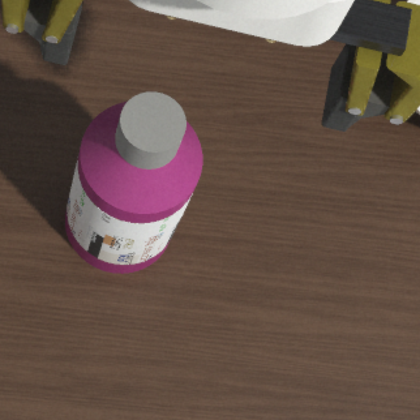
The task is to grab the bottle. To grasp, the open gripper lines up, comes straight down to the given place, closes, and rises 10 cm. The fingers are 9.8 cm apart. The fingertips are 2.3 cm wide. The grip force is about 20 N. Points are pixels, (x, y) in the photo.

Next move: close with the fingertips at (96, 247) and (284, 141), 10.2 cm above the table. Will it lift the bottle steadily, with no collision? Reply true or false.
false
